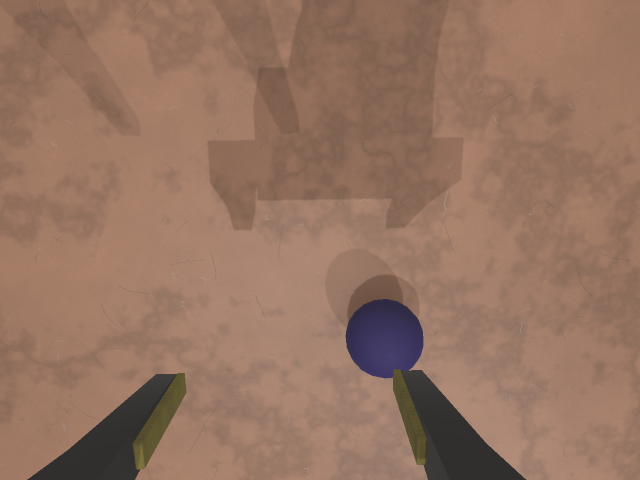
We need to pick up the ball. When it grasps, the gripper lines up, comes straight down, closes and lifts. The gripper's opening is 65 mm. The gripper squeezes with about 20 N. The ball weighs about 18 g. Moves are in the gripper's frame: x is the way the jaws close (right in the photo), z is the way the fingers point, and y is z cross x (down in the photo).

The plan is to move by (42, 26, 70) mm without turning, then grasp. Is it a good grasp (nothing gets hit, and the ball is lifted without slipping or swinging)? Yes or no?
Yes

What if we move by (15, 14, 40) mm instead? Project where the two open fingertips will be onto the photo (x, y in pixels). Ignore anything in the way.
(254, 359) and (410, 357)

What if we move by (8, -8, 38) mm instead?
(235, 312) and (397, 310)
